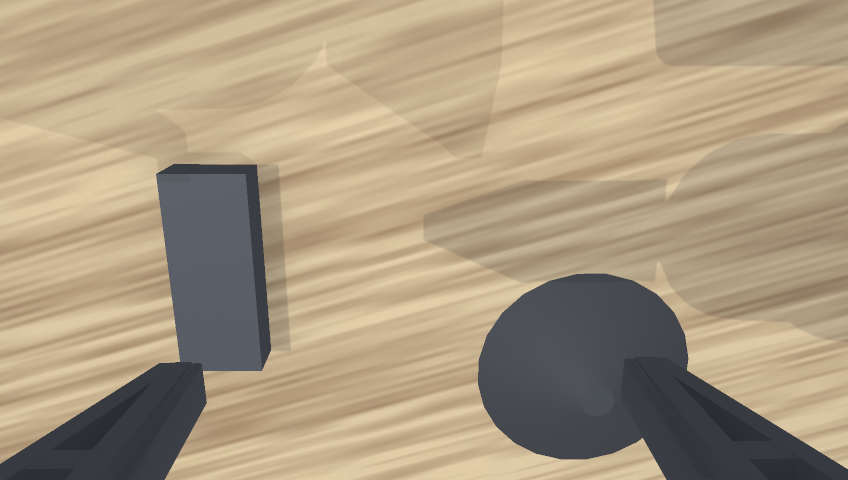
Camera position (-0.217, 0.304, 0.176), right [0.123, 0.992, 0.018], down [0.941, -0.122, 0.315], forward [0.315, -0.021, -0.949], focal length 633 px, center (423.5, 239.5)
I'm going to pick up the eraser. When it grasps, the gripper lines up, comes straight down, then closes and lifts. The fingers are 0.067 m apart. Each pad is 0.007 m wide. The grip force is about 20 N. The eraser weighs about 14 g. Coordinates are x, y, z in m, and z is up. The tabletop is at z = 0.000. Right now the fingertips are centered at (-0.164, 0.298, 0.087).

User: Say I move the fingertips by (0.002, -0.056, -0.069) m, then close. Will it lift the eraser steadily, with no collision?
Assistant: No.

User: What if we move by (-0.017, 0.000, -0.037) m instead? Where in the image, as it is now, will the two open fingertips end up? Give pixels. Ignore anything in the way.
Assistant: (241, 215) and (563, 213)

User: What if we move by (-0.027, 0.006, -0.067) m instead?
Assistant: (286, 139) and (556, 137)

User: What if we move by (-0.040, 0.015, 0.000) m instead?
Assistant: (242, 121) and (718, 119)
